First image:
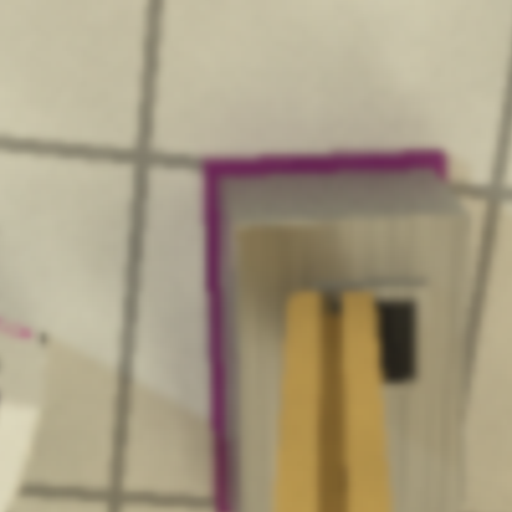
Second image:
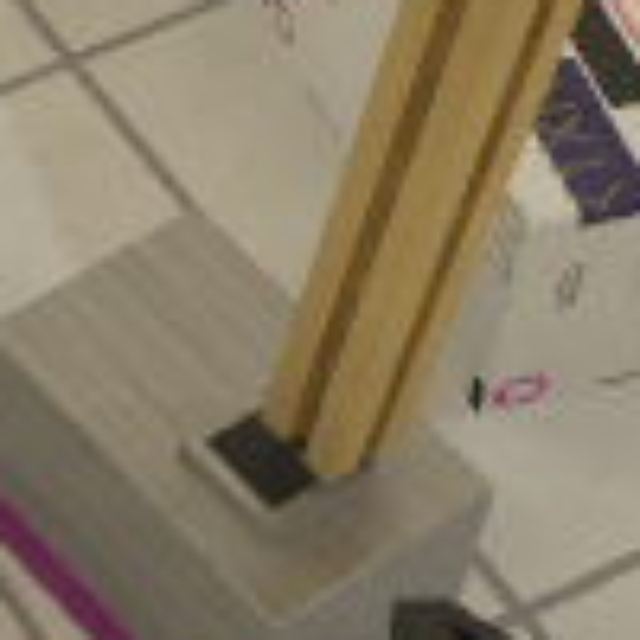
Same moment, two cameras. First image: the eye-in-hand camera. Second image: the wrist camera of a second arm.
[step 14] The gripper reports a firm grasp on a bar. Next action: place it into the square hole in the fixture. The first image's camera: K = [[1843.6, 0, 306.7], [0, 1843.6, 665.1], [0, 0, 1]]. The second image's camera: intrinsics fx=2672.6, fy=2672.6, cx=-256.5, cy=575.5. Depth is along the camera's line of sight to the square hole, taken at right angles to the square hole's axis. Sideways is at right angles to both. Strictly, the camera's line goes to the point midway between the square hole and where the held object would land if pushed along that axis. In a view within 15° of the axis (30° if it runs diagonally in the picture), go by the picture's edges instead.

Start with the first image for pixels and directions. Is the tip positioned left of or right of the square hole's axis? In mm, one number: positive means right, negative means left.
-4
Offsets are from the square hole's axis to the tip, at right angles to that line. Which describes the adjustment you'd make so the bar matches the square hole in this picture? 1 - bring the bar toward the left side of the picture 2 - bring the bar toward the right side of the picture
2
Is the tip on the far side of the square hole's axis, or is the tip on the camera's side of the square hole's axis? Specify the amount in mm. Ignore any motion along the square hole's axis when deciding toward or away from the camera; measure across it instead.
Camera's side, 4 mm
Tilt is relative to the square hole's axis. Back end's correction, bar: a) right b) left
a
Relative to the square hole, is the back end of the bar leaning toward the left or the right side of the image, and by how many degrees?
Toward the left side, 6 degrees
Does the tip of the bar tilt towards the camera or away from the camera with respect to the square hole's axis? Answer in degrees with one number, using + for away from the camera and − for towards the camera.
+4
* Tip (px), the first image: [331, 334]
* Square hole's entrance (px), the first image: [374, 342]
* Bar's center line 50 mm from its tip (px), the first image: [332, 481]
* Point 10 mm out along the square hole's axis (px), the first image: [387, 368]
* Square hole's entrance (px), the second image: [277, 451]
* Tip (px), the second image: [330, 430]
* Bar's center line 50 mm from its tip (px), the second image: [475, 42]
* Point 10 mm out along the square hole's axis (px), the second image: [290, 388]
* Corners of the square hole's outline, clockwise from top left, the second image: [202, 442], [282, 393], [352, 460], [271, 511]
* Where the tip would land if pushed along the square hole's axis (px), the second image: [329, 435]
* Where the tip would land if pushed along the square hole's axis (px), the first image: [330, 332]
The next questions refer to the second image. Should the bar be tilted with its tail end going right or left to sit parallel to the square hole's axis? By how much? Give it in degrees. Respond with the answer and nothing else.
Left, 5°
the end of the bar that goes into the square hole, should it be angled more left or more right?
right
